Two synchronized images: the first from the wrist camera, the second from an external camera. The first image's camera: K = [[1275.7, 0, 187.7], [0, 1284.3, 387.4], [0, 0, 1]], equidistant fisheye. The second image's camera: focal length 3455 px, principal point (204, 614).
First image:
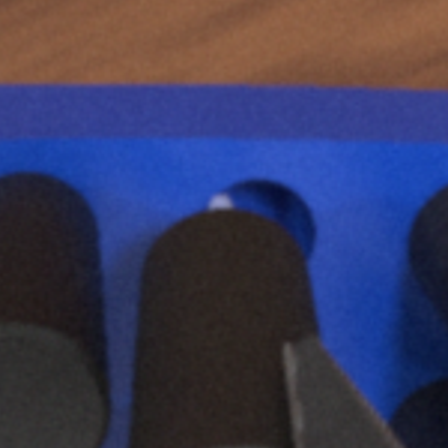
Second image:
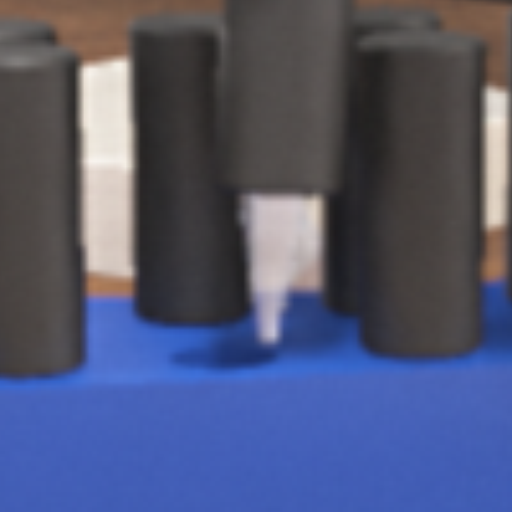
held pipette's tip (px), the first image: (220, 202)
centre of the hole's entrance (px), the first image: (255, 237)
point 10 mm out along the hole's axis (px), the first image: (265, 264)
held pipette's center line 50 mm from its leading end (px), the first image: (230, 395)
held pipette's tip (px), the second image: (266, 339)
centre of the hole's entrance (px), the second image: (224, 358)
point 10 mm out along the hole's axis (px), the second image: (223, 298)
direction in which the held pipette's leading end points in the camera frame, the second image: [-0.06, 0.97, 0.21]
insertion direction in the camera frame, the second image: [0.01, 0.96, 0.29]
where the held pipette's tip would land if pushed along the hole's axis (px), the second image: (266, 365)
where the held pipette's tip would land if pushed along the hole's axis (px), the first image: (217, 192)
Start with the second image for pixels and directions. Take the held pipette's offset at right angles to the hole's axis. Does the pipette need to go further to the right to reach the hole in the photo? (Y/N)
N
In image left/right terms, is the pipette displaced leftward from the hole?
No
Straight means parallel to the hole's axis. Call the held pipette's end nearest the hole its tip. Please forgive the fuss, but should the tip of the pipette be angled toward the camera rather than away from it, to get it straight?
No
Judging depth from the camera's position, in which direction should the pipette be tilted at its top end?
Toward the camera's position
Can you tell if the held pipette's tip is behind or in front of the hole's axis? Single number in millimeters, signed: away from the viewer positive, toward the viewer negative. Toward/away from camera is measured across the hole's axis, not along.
-6
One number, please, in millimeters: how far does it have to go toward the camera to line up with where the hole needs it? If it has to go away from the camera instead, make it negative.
-6 mm
